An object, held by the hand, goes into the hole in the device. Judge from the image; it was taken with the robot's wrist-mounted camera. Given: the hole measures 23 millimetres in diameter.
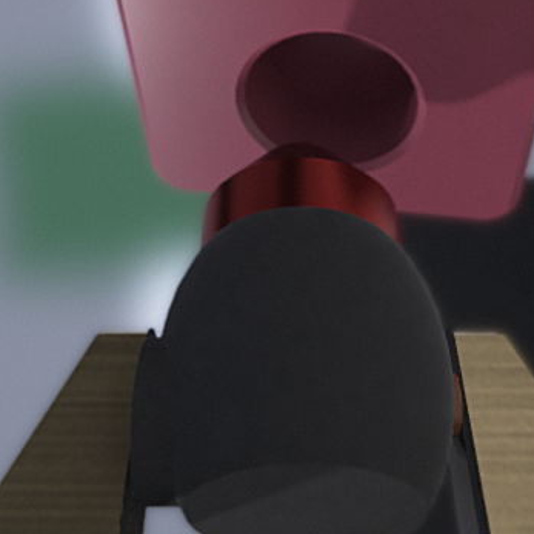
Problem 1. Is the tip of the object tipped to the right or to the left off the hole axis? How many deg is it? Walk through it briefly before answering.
Tip at (298, 170)
30 mm back along its center line: (302, 397)
If it were straight, that would be at (250, 392)
The difference has a component of 52.5 px to the right
At about 10.43 px/mm, that's 52.5 / 10.43 = 5.0 mm
Its tail end leans asin(5.0 / 30) = 10° that way, so its tip points to the left
So: Left, 10°

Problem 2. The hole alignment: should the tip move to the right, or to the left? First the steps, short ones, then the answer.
Tip at (298, 170), hole at (328, 108)
Gap along the axis ≈ 10.8 mm
Pushed straight in, it lands at (311, 112)
Its miss has a component of 16.4 px to the left
Scale that way ≈ 7.63 px/mm
Offset = 16.4 / 7.63 = 2.1 mm
So: Right

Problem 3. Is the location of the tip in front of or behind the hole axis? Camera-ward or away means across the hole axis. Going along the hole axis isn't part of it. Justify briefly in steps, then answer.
Tip at (298, 170), hole at (328, 108)
Gap along the axis ≈ 10.8 mm
Pushed straight in, it lands at (311, 112)
Its miss has a component of 7.7 px away from the viewer
Scale that way ≈ 5.67 px/mm
Offset = 7.7 / 5.67 = 1.4 mm
So: Behind

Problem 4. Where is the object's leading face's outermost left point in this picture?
(258, 167)

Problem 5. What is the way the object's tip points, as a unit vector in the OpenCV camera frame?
[0.01, -0.71, 0.70]

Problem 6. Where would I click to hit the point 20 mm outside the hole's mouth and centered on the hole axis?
(306, 224)

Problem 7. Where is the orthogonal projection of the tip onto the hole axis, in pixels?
(317, 166)
